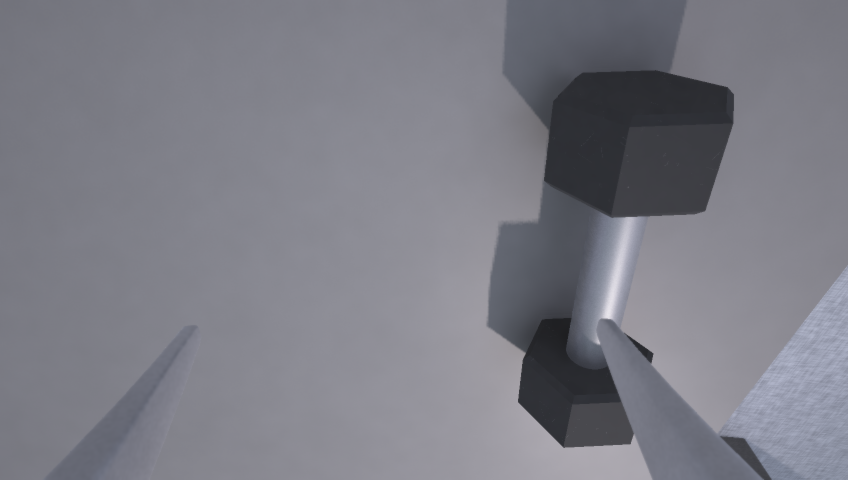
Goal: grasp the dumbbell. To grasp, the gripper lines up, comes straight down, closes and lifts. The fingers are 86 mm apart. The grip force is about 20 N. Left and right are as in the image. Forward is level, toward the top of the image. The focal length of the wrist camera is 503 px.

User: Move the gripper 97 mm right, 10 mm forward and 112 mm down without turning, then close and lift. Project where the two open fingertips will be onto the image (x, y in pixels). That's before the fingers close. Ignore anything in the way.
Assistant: (537, 109) and (747, 109)

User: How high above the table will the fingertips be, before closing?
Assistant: 27 mm

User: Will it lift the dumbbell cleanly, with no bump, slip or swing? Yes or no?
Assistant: No
